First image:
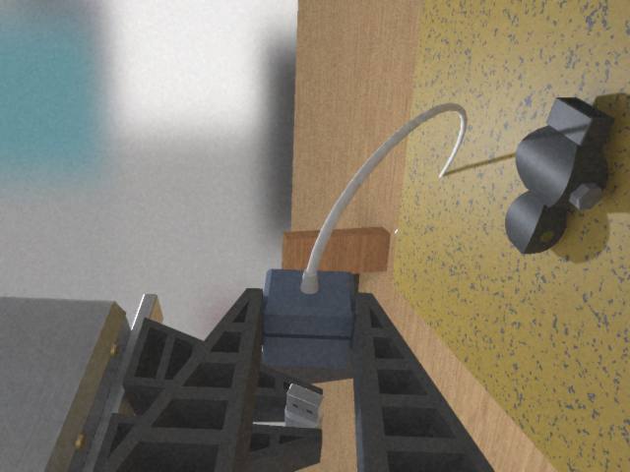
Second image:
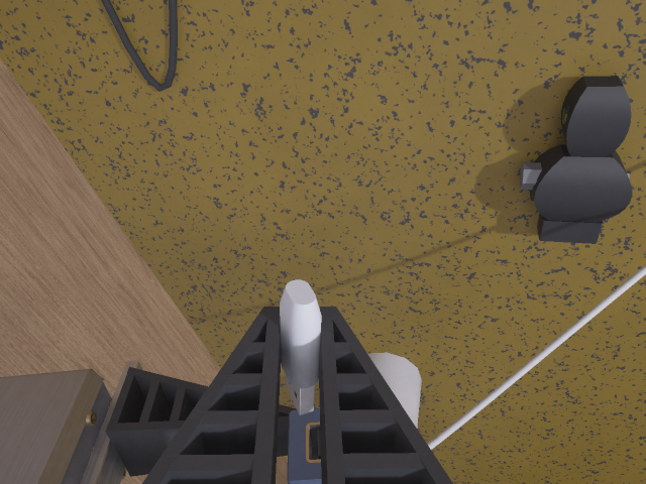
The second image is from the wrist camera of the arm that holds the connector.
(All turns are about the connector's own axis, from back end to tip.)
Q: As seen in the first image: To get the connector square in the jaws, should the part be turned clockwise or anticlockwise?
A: Anticlockwise
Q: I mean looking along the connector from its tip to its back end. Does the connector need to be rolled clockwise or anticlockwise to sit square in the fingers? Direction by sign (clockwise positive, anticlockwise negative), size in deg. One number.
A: -21
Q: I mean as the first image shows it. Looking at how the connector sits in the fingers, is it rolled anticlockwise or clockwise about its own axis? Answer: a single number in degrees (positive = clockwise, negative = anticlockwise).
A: +21
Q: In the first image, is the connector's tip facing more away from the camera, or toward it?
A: Toward
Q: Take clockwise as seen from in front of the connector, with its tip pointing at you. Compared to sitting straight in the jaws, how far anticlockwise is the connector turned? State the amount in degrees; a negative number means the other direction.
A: -21
